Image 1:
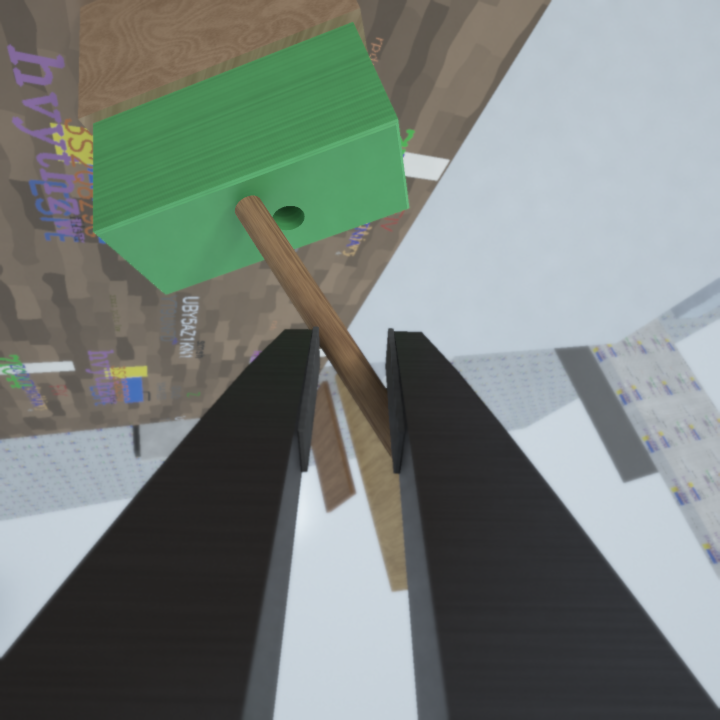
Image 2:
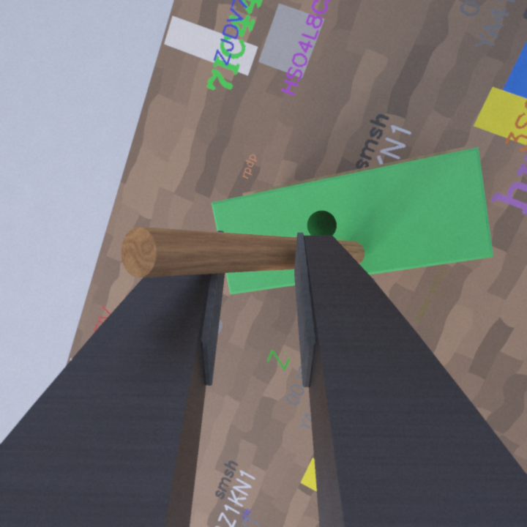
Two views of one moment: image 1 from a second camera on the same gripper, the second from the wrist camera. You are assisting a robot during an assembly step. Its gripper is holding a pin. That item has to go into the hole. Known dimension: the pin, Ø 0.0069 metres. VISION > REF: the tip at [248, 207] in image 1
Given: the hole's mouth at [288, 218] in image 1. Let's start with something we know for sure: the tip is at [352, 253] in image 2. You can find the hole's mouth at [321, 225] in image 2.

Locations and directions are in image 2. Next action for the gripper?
Swing the pin's back end 17 degrees right and 7 degrees toward the bottom of the picture, pivoting on its tip. Shift the pin 8.9 mm left and 7.5 mm toward the top of the picture. Then guide it straight in.
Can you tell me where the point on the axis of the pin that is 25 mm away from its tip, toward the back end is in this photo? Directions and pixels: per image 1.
[301, 288]
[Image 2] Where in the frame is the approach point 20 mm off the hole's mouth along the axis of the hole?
[309, 232]
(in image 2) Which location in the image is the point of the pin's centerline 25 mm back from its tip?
[311, 253]
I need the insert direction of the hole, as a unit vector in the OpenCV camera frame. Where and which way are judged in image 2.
[0.27, -0.16, 0.95]
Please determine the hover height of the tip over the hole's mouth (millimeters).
1.3
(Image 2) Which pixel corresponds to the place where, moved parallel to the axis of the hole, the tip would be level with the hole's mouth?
[353, 252]
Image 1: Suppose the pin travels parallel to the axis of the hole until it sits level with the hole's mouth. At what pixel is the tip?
[247, 203]
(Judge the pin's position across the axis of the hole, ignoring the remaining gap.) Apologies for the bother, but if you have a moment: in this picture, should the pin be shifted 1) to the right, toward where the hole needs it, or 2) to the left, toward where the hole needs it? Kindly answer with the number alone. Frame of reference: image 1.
1
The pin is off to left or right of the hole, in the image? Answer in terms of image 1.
Left
